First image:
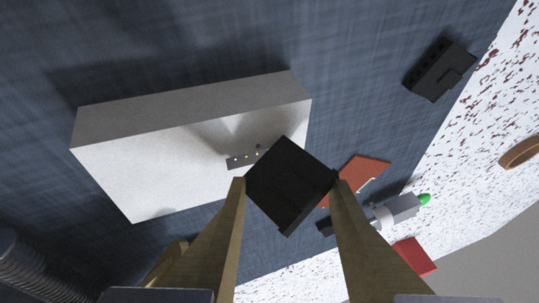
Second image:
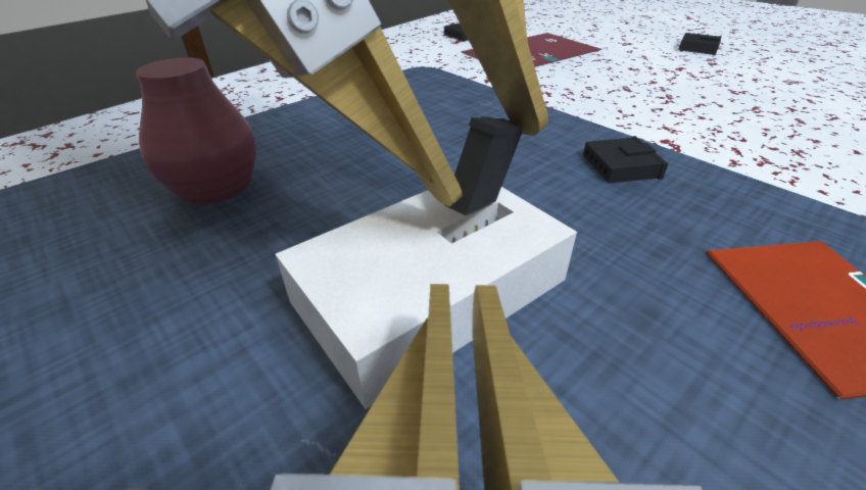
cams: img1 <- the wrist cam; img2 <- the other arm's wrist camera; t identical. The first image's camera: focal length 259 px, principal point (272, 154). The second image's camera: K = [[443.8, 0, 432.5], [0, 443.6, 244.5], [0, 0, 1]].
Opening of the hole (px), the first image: (258, 156)
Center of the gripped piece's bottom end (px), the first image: (262, 162)
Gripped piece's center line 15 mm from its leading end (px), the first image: (292, 187)
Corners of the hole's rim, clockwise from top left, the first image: (225, 158), (288, 143), (287, 155), (227, 170)
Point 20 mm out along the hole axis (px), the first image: (276, 200)
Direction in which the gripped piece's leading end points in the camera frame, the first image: [-0.67, -0.55, 0.49]
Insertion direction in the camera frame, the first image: [-0.33, -0.71, 0.62]
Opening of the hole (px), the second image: (476, 221)
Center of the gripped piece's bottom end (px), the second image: (471, 204)
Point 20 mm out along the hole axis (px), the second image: (480, 160)
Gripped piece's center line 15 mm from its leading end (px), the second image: (489, 154)
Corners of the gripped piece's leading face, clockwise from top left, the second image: (443, 206), (476, 193), (495, 202), (465, 216)
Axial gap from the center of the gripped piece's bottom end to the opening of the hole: 4.9 mm
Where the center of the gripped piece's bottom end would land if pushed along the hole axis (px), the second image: (470, 217)
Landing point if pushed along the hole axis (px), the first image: (258, 152)
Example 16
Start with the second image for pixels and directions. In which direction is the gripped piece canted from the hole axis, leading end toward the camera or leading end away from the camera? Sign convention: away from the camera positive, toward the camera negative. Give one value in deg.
-17
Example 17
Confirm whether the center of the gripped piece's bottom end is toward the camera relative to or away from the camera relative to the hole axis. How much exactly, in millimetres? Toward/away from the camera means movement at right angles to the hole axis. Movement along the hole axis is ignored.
1.8 mm away
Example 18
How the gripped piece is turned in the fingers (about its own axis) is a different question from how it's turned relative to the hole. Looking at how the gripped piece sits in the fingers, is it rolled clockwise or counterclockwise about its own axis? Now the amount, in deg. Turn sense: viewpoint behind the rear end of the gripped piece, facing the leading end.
23° counterclockwise
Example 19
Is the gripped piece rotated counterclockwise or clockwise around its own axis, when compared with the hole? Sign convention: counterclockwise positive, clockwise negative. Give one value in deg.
+22
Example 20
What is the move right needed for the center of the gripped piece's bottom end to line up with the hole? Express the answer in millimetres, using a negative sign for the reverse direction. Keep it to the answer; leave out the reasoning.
+1.6
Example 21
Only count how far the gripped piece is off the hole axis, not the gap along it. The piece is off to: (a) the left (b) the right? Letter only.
a
